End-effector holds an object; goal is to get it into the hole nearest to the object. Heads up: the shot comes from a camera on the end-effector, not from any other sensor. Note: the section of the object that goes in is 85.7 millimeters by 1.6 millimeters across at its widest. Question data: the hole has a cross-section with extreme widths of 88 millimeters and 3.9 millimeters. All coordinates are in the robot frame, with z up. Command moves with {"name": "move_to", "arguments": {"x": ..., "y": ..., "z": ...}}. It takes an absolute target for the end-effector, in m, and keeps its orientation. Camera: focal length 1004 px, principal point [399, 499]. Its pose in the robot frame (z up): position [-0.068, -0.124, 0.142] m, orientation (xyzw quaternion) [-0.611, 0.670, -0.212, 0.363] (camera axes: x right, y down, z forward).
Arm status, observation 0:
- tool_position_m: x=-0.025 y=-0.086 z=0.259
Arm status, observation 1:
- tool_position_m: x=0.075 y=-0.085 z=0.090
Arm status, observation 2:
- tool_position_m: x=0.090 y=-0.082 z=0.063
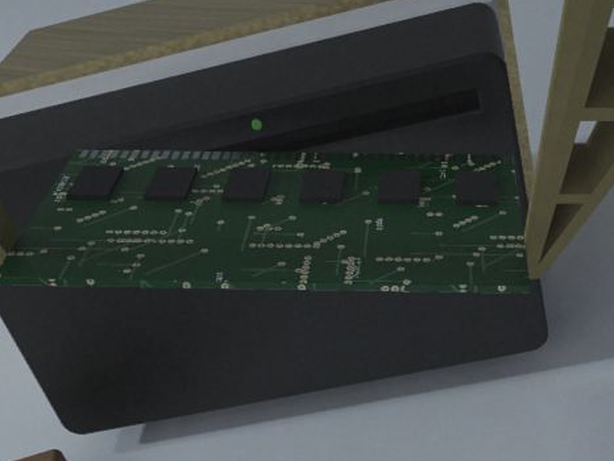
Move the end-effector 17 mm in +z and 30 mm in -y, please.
{"name": "move_to", "arguments": {"x": 0.090, "y": -0.112, "z": 0.080}}
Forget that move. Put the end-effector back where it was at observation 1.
{"name": "move_to", "arguments": {"x": 0.075, "y": -0.085, "z": 0.090}}
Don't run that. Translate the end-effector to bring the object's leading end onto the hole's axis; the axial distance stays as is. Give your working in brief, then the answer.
Now at x=0.090 y=-0.082 z=0.063
Move by x=0.000 y=0.007 z=0.000
x: 0.090 + 0.000 = 0.090
y: -0.082 + 0.007 = -0.075
z: 0.063 + 0.000 = 0.063
Final answer: {"name": "move_to", "arguments": {"x": 0.090, "y": -0.075, "z": 0.063}}
